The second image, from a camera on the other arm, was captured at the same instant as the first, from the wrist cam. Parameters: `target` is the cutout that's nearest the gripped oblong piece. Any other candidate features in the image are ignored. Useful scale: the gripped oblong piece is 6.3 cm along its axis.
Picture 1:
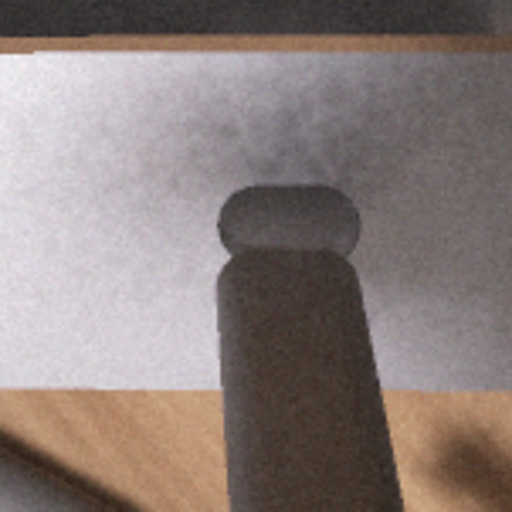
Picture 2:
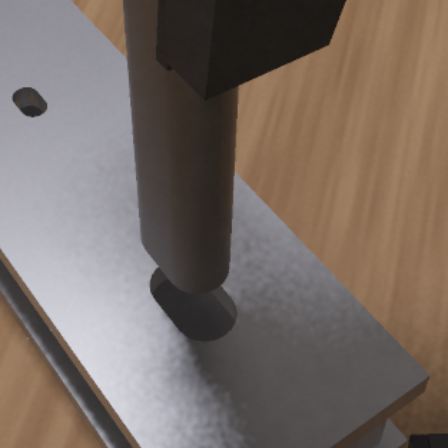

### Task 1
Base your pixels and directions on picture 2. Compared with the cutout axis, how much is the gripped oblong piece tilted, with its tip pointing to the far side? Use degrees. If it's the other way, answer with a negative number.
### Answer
+2
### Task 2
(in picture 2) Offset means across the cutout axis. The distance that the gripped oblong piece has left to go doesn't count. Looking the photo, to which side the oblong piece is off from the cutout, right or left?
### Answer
Left
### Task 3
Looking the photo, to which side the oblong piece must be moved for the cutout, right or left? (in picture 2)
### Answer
Right
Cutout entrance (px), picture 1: [289, 226]
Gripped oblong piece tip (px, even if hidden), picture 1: [287, 284]
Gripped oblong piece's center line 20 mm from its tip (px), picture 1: [302, 402]
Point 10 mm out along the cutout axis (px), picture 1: [292, 275]
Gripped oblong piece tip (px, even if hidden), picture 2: [184, 254]
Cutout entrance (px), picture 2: [192, 298]
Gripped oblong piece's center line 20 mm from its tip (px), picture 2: [183, 158]
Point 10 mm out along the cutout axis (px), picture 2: [191, 256]
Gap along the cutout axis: 10.4 mm
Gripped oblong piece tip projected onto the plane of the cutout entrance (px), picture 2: [186, 298]
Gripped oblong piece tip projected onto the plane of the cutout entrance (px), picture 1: [284, 232]
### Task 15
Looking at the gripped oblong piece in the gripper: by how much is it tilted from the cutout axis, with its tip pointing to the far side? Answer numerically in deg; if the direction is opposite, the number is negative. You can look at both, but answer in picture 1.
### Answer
-1
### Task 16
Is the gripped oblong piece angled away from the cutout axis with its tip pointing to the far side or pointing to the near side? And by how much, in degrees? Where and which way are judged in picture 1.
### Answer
1 degree to the near side
